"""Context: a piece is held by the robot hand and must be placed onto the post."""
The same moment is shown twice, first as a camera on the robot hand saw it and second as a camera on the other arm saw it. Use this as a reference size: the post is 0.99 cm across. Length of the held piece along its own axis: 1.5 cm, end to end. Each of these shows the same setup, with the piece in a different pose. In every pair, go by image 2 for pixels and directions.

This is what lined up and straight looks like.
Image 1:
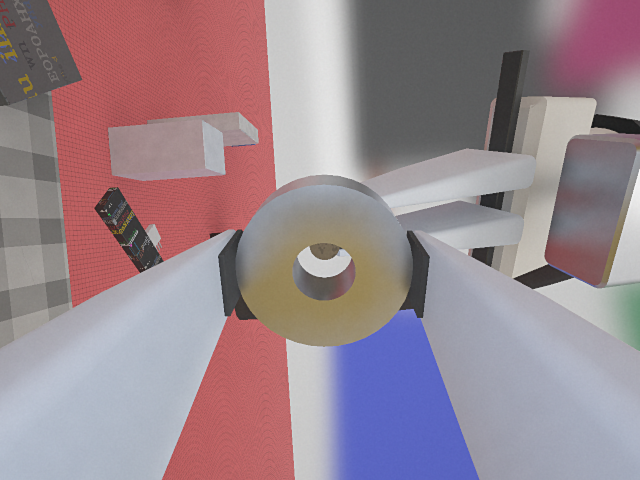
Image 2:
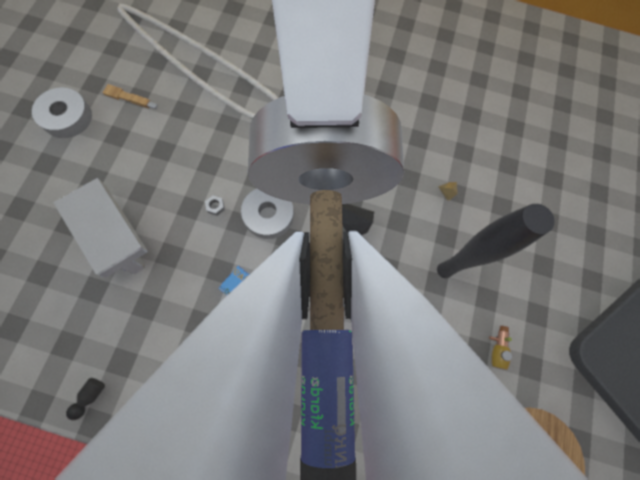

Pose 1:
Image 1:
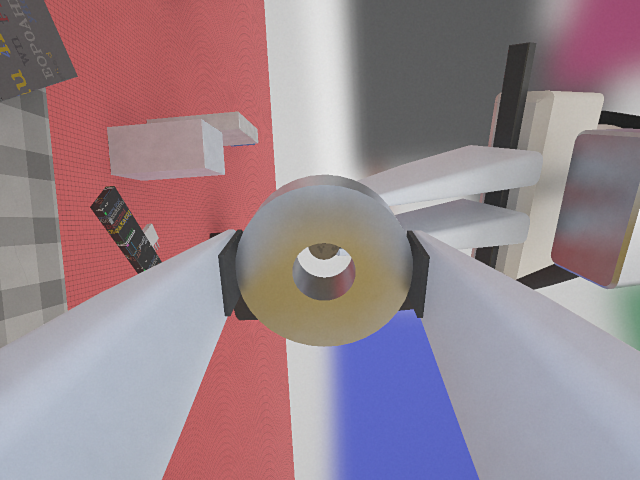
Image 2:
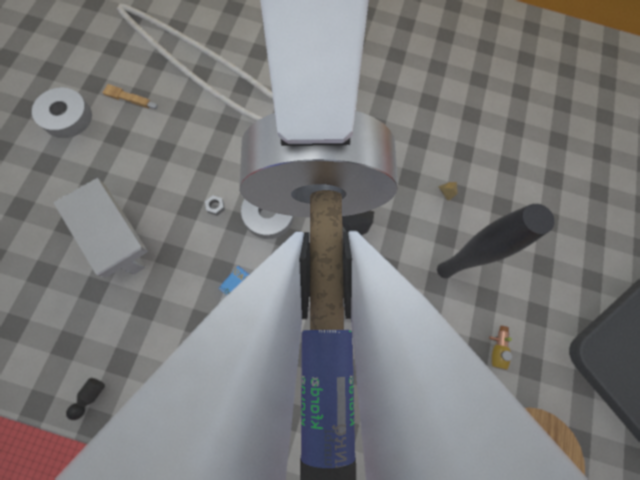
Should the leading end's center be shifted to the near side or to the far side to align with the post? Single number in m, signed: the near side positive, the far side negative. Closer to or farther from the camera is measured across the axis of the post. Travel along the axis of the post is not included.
-0.0002
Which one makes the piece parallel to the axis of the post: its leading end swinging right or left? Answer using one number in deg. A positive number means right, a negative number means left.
-0.2
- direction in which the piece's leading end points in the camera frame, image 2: [0.01, 0.97, -0.22]

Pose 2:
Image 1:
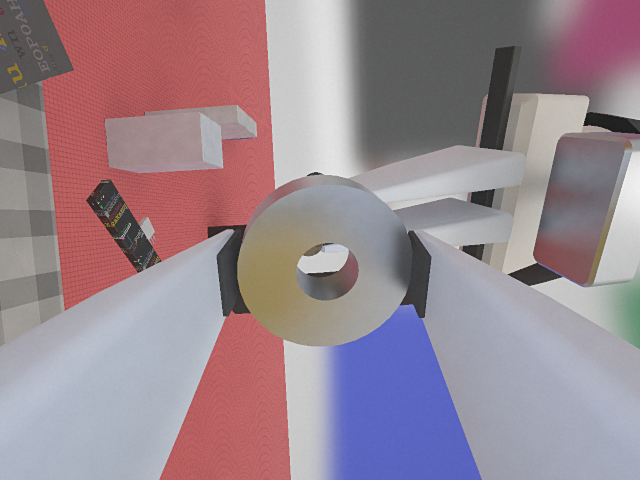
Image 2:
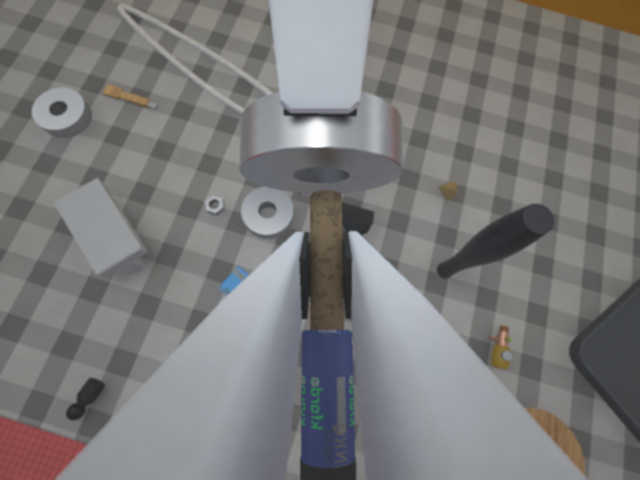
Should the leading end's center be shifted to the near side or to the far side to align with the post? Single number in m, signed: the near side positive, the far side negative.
-0.0044
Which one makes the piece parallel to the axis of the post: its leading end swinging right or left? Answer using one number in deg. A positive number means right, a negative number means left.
0.8
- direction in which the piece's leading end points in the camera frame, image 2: [-0.01, 1.00, -0.09]

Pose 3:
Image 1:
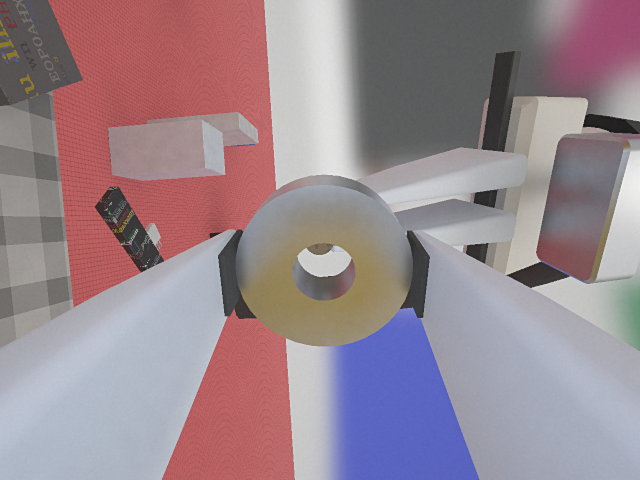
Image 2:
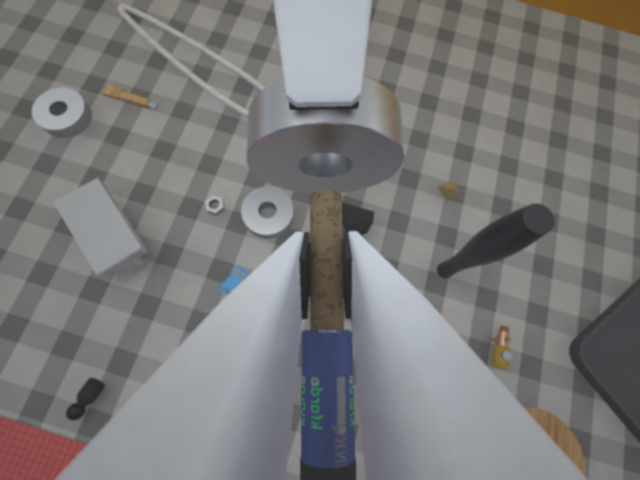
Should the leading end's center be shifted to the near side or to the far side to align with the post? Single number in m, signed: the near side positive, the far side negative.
-0.0019
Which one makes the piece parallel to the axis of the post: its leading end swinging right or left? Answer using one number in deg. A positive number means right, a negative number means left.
-0.2
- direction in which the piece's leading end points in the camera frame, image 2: [0.01, 0.97, -0.23]

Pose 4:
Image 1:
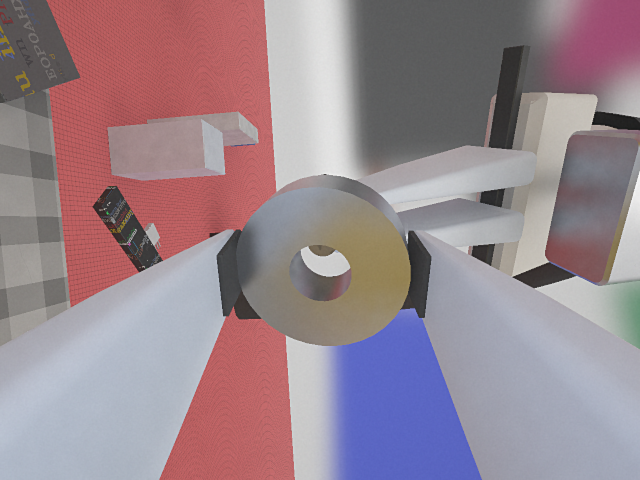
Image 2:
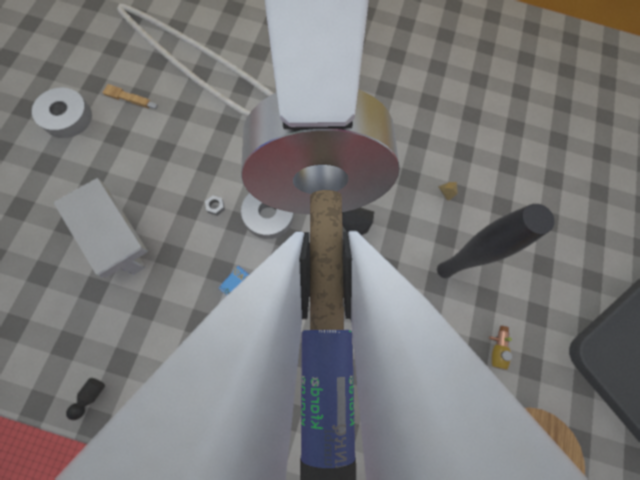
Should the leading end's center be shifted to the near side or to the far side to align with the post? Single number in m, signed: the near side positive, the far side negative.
-0.0017
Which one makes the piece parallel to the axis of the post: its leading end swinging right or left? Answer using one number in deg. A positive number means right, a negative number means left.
-2.2
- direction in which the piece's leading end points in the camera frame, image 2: [0.04, 0.93, -0.36]

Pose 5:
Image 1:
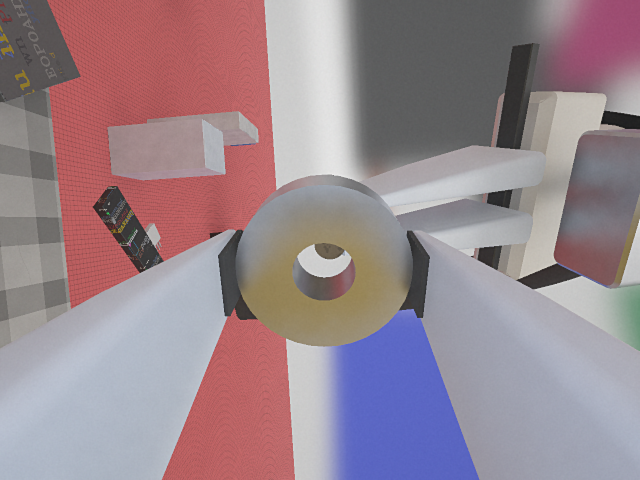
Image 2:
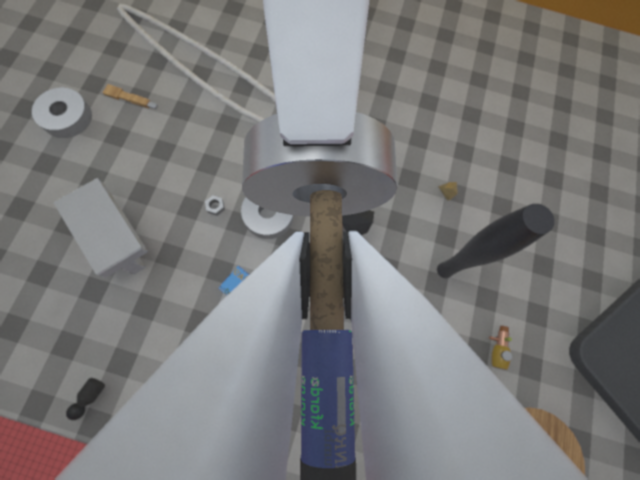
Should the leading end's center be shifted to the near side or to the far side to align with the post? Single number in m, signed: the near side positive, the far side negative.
0.0018
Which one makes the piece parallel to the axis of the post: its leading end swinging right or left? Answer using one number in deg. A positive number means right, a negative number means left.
-0.1
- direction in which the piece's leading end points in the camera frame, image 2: [0.01, 0.97, -0.22]
